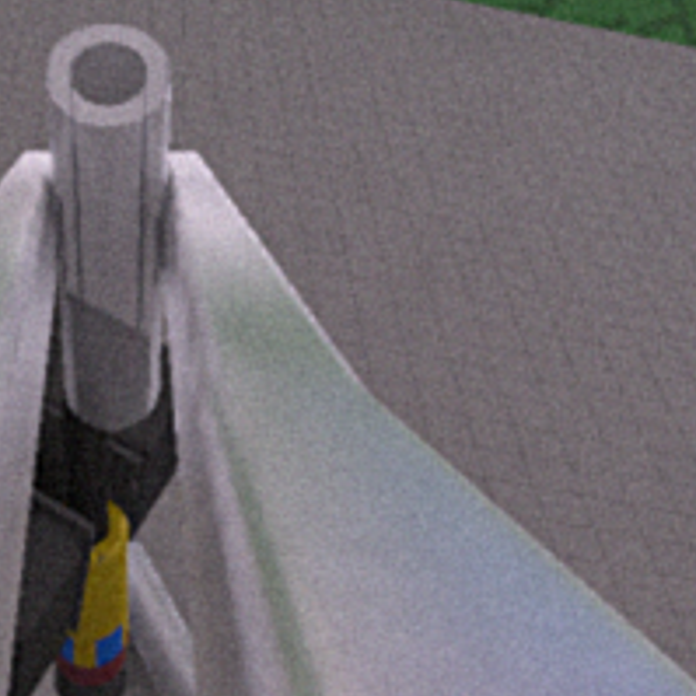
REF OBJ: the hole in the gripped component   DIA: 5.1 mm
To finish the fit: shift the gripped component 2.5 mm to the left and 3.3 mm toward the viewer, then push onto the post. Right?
Not yet. That move goes the wrong way. Tilt the gripped component's back end 10.0° away from the viewer, pivoting on its leading end. Shift the gripped component 2.5 mm to the left and 3.3 mm away from the viewer. Then slide it straight on.
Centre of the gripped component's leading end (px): [111, 387]
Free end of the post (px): [83, 390]
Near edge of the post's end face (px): [83, 407]
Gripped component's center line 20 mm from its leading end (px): [110, 274]
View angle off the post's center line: 35.1°
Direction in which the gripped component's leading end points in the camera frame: [0.00, 0.62, 0.79]
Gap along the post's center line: 5.2 mm
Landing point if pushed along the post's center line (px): [112, 421]
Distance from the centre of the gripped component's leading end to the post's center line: 4.2 mm
